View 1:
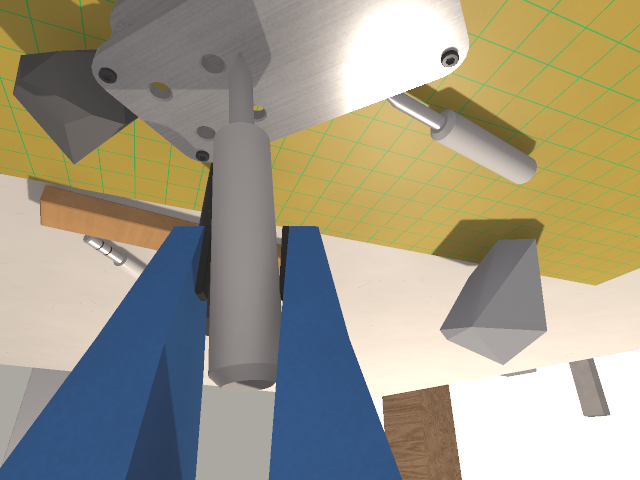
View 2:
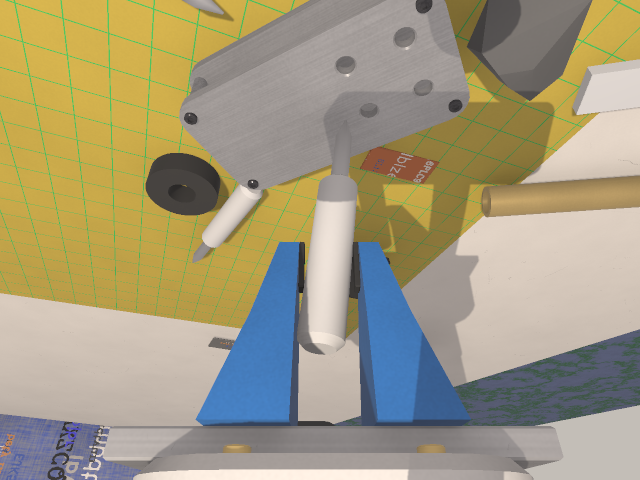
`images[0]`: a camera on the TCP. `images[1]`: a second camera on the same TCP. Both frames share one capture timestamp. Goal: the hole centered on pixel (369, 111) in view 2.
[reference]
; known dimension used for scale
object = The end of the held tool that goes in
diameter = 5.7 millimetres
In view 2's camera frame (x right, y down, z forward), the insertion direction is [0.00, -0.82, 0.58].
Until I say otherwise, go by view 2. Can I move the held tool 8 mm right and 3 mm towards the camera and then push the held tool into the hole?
Not yet. Swing the held tool's back end 7° right, pivoting on its tip. Then make that move, and guide it straight in.
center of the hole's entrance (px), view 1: (212, 65)
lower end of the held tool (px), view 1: (240, 53)
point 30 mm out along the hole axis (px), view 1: (197, 152)
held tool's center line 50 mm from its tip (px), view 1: (243, 212)
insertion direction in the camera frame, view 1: [0.00, -0.88, 0.48]
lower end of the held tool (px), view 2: (345, 121)
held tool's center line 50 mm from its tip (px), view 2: (332, 236)
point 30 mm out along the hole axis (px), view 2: (375, 173)
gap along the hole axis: 0 mm
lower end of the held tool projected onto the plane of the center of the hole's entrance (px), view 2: (345, 120)
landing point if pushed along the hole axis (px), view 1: (240, 53)
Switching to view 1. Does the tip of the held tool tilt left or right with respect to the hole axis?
left
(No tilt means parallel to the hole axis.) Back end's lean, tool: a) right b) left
a
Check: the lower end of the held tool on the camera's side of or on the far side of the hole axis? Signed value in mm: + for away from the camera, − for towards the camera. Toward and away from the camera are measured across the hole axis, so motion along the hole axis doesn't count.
-6
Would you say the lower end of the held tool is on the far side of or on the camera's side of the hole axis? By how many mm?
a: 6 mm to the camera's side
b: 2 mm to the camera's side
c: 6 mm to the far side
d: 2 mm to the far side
a
